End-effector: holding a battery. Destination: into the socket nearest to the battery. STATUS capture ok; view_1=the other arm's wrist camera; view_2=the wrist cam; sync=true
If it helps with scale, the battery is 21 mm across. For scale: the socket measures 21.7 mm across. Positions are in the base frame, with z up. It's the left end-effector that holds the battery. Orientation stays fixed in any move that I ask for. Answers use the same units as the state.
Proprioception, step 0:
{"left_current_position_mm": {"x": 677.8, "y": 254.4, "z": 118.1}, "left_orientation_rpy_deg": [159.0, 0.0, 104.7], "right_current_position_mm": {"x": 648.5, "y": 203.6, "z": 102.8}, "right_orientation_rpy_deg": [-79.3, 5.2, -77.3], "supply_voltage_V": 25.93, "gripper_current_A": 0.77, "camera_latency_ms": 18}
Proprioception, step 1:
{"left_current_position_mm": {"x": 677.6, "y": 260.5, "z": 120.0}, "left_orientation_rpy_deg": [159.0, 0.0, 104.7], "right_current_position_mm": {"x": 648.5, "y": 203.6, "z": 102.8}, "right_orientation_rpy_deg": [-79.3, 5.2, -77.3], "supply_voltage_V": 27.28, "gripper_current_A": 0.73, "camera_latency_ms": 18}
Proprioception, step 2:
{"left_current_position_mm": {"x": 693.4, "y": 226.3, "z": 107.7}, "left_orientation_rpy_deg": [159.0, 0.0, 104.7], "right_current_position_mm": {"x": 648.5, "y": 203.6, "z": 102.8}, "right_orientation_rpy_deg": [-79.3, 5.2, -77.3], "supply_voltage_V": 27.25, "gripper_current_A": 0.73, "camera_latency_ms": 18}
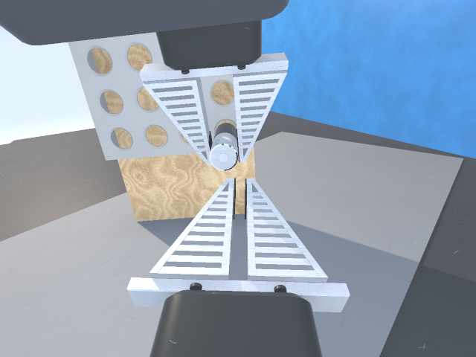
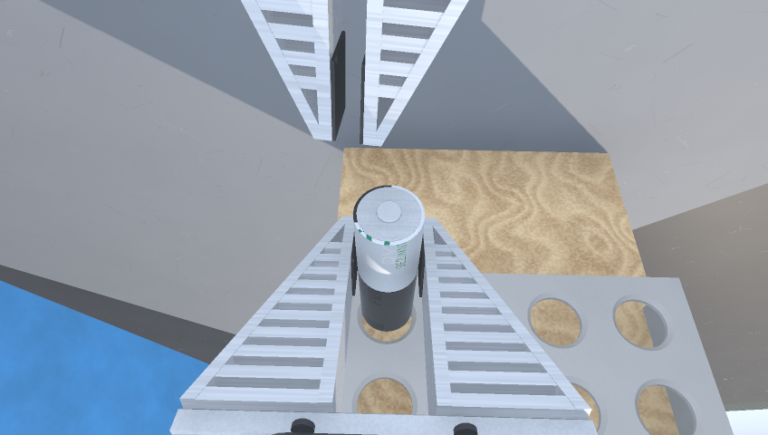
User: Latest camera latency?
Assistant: 18 ms
